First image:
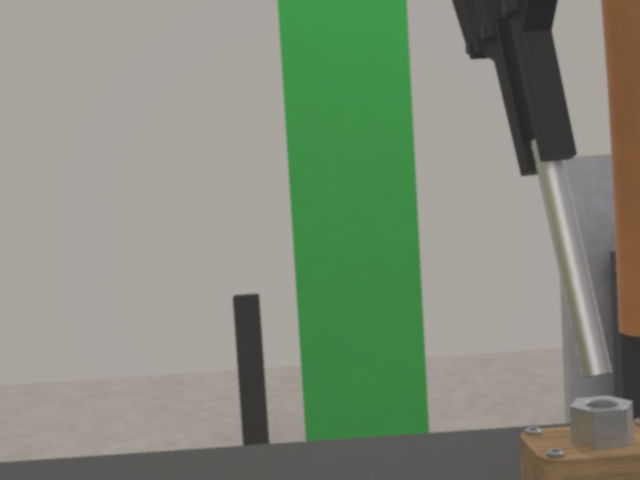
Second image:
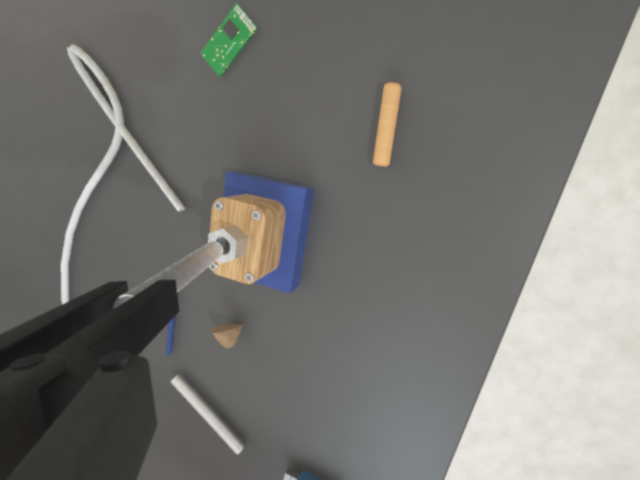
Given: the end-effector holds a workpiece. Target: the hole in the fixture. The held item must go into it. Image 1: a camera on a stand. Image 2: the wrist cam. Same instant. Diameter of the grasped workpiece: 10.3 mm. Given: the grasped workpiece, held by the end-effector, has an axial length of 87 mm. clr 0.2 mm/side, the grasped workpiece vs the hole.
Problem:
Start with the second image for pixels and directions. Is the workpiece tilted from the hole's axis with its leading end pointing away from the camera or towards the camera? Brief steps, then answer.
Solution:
Leading end at (214, 250)
50 mm back along its center line: (177, 276)
If it were straight, that would be at (140, 276)
The difference has a component of 28.4 px towards the camera
At about 1.77 px/mm, that's 28.4 / 1.77 = 16.0 mm
Its rear end leans asin(16.0 / 50) = 19° that way, so its leading end points away from the camera
So: away
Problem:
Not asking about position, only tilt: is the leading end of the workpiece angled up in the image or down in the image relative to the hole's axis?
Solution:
up
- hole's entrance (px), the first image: (601, 403)
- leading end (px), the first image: (597, 375)
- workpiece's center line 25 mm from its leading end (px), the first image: (581, 304)
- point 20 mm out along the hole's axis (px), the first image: (599, 346)
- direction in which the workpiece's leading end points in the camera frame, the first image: [0.16, 0.96, -0.22]
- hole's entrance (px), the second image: (221, 246)
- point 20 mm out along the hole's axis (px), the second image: (199, 254)
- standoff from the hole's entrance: 9.6 mm
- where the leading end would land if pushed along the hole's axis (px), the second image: (224, 246)
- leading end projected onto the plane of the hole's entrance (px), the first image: (598, 402)
